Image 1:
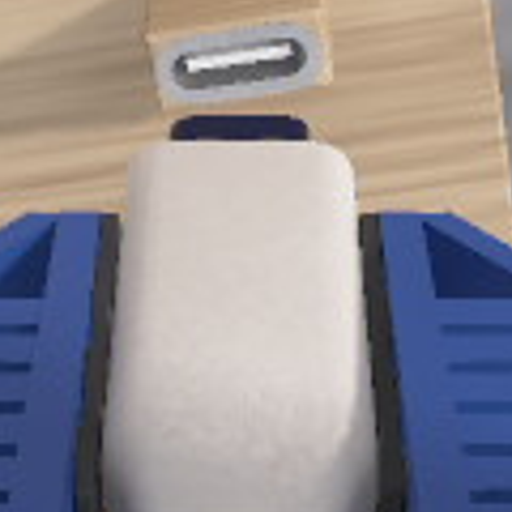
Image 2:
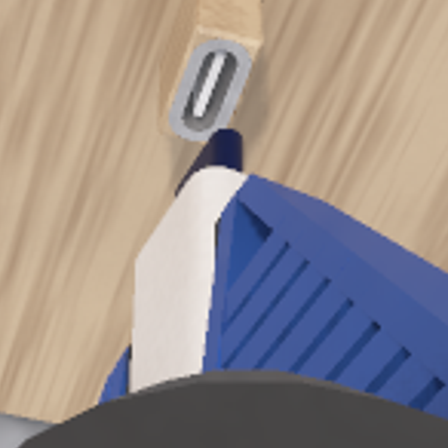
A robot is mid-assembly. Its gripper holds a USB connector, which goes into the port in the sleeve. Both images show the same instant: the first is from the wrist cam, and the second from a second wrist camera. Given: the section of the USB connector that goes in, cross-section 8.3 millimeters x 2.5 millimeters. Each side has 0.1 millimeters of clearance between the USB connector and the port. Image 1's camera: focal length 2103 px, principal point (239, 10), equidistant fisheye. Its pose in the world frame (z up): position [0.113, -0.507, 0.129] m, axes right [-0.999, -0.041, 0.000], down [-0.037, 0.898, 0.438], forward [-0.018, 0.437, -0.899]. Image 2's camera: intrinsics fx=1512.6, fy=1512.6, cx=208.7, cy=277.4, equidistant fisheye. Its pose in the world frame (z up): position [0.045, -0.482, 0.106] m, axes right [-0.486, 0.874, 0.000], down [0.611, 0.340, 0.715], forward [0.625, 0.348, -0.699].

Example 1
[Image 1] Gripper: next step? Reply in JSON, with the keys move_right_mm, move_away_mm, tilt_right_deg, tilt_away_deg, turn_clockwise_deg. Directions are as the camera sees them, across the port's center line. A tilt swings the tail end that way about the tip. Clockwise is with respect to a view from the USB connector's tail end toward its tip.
{"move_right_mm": 0.0, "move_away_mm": 0.1, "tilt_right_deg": 0, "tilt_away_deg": 0, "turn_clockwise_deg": -10}
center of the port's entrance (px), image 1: (238, 63)
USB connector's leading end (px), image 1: (239, 132)
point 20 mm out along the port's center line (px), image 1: (238, 232)
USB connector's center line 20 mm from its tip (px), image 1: (239, 324)
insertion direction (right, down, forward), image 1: [0.00, -0.44, 0.90]
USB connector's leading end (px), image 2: (208, 165)
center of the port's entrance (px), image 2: (209, 91)
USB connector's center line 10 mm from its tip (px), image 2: (208, 259)
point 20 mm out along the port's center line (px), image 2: (209, 270)
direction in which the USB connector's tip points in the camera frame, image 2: [0.00, -0.72, 0.70]
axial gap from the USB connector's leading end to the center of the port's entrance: 9.0 mm
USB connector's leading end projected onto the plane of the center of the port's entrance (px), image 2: (208, 90)
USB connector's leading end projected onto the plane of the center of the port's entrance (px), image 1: (239, 62)
